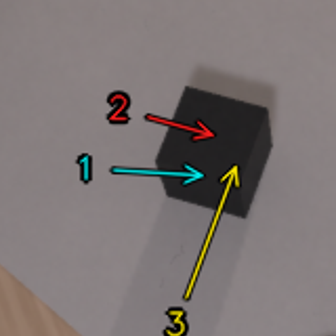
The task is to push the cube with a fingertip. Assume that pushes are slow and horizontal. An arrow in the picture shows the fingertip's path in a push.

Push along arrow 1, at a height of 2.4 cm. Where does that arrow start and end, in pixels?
From [113, 170] to [201, 175]

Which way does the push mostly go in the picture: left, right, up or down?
right

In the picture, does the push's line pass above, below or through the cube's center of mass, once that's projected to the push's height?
Below it

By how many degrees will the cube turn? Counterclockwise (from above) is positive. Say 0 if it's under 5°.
24
